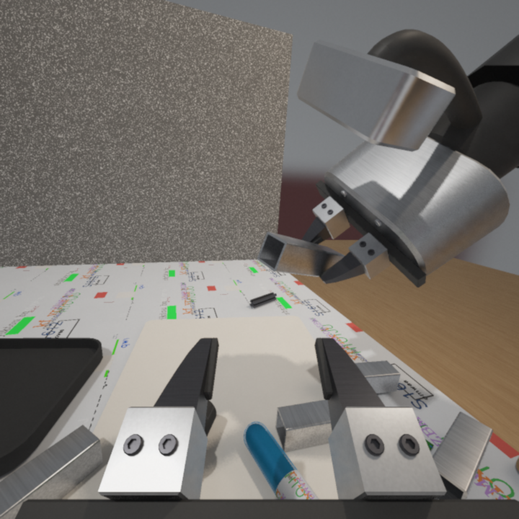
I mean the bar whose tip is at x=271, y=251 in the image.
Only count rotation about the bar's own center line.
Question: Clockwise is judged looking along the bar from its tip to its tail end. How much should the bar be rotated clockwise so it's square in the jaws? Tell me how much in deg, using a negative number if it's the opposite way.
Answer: 19
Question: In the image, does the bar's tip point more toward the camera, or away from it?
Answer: toward
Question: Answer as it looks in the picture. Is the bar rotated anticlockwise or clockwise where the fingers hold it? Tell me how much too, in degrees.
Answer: 19° anticlockwise
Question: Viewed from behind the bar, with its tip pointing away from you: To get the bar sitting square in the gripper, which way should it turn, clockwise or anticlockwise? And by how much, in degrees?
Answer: 19° anticlockwise
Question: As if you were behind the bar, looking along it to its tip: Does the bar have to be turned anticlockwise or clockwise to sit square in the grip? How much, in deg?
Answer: 19° anticlockwise
